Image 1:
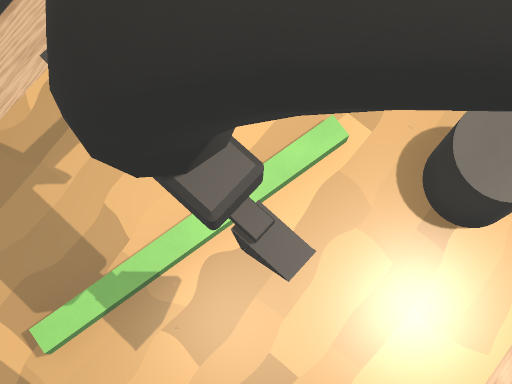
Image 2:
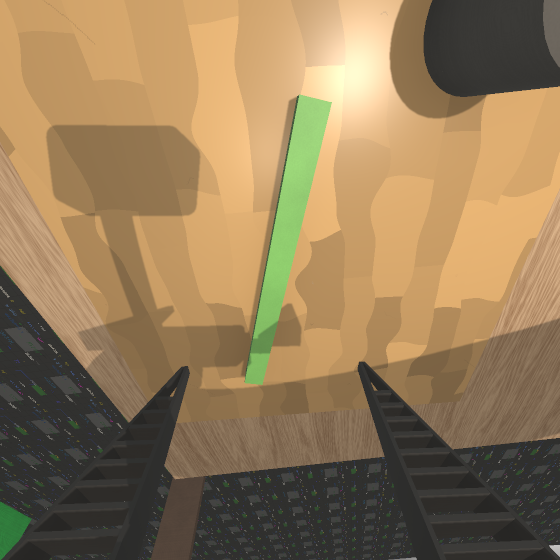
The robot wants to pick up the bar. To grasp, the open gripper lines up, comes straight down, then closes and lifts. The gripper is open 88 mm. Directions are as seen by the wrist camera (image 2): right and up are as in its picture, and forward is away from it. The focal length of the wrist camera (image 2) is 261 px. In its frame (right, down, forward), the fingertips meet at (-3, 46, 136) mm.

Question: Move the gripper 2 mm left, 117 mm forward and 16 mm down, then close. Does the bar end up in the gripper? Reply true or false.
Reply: true
